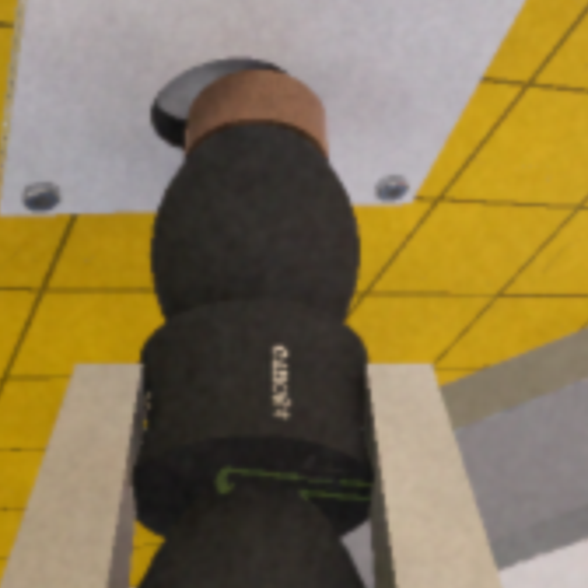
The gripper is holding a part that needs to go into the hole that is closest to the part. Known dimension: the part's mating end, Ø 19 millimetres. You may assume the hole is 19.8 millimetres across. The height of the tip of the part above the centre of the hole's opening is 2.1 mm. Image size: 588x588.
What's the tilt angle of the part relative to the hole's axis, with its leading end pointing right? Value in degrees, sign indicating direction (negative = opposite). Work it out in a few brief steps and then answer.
Leading end at [257, 116]
50 mm back along its center line: [252, 497]
If it were straight, that would be at [346, 507]
The difference has a component of 88.5 px left
At about 10.12 px/mm, that's 88.5 / 10.12 = 8.7 mm
Its rear end leans asin(8.7 / 50) = 10° that way, so its leading end points right
So: +10

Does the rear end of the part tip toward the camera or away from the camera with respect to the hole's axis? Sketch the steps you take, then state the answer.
If it were straight, the part would be seen about 53° from end-on
It's seen about 47° from end-on
Its rear end leans 53 - 47 = 6° toward the camera, so its leading end points away from the camera
So: Toward

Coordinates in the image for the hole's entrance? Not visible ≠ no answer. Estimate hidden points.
[224, 107]

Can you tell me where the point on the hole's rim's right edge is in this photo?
[294, 92]

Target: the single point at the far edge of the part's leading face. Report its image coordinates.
[264, 160]

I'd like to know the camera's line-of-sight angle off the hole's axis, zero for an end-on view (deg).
52

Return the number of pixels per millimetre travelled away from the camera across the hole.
4.5

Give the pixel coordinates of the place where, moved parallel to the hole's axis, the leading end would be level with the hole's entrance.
[254, 105]

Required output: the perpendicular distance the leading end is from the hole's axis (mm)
4.1
